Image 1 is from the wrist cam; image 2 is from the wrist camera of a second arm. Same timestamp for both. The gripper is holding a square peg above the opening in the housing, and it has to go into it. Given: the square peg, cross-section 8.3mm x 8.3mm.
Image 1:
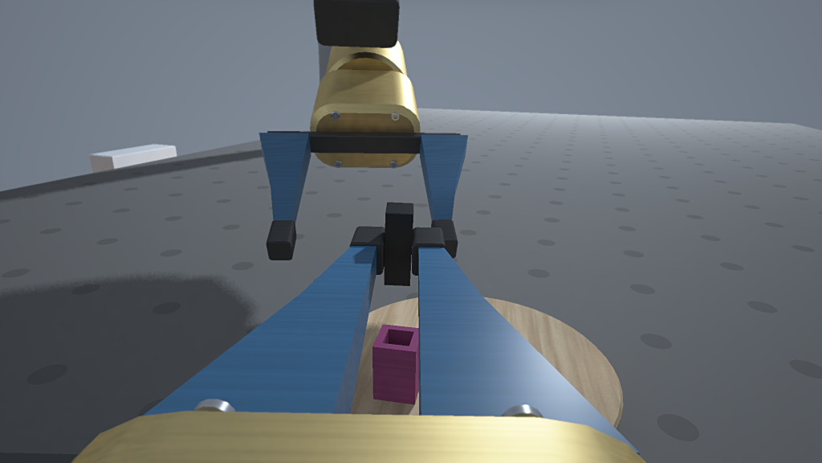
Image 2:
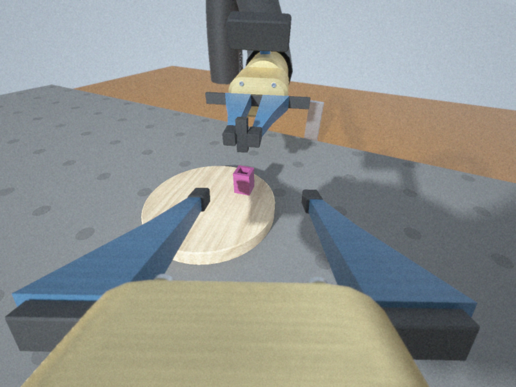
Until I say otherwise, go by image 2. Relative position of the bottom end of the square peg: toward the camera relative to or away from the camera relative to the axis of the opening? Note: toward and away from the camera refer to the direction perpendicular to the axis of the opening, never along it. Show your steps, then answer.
Image 2: tip at x=243, y=150, opening at x=243, y=170
Image 1: tip at x=397, y=279, opening at x=398, y=337
Let g be the gap along the axis, d the offset away from image 2's camera, and s the offset to the right in image 2
s ≈ 0.1 mm
In image 2 it looks 15.8 mm out along the axis: 0.84 g + 0.55 d = 15.8
In image 1 it looks 18.4 mm out along the axis: 0.85 g - 0.53 d - 0.08 s = 18.4
Solving: g = 20.3 mm, d = -2.2 mm
=> toward
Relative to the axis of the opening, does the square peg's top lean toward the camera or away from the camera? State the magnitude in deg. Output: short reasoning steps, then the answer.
If it were straight, the square peg would be seen about 62° from end-on
It's seen about 69° from end-on
Its top leans 69 - 62 = 7° away from the camera, so its tip points toward the camera
=> 7° away
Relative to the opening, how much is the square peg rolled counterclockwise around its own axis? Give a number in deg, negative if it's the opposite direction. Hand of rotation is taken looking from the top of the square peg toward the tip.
10
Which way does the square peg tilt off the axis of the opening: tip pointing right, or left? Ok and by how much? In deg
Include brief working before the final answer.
Tip at x=243, y=150
20 mm back along its center line: x=242, y=125
If it were straight, that would be at x=242, y=126
The difference has a component of 0.1 px left
At about 1.35 px/mm, that's 0.1 / 1.35 = 0.1 mm
Its top leans asin(0.1 / 20) = 0° that way
=> 0°
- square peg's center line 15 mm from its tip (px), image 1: x=398, y=238
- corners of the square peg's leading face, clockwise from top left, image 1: x=385, y=271, x=410, y=272, x=410, y=286, x=383, y=285
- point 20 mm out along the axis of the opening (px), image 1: x=398, y=282
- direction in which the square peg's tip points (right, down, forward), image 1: [-0.04, 0.89, 0.45]
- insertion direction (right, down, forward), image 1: [-0.01, 0.94, 0.33]
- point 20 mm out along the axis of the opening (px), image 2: x=242, y=149
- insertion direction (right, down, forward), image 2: [-0.02, 0.78, 0.62]
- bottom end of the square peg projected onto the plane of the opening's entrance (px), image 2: x=243, y=172
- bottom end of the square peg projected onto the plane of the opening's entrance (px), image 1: x=397, y=333
